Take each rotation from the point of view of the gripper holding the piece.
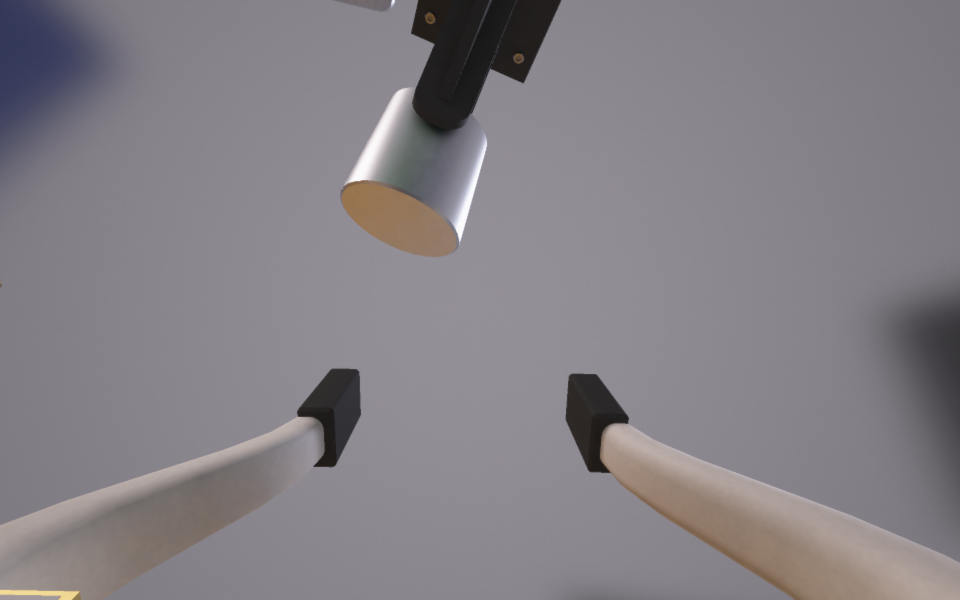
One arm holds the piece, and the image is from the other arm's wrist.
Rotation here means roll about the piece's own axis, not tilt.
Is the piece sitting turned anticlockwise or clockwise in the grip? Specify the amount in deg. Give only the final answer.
Anticlockwise, 8.8°
